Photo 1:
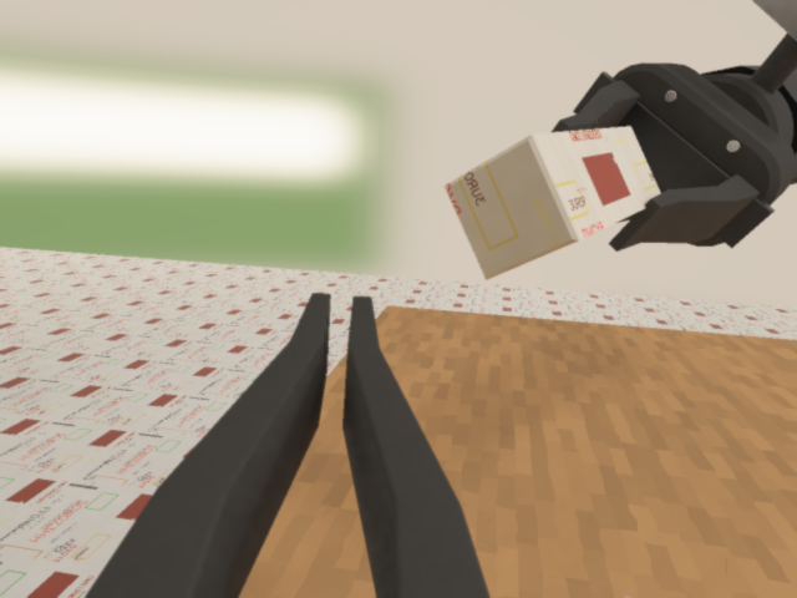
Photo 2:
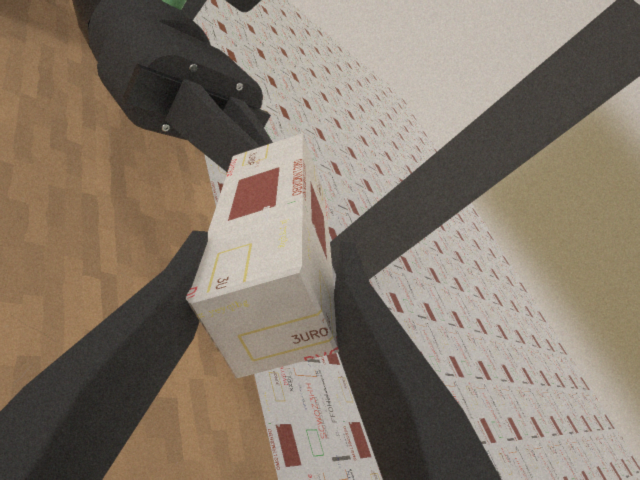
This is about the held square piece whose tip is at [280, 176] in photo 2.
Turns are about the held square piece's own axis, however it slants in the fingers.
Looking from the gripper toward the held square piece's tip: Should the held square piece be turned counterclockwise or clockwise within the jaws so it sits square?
Clockwise

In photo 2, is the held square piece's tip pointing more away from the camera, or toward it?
Away

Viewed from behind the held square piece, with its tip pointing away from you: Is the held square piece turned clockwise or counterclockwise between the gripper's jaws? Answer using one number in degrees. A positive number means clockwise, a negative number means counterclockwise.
-23.7

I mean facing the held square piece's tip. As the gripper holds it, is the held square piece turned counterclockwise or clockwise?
Clockwise
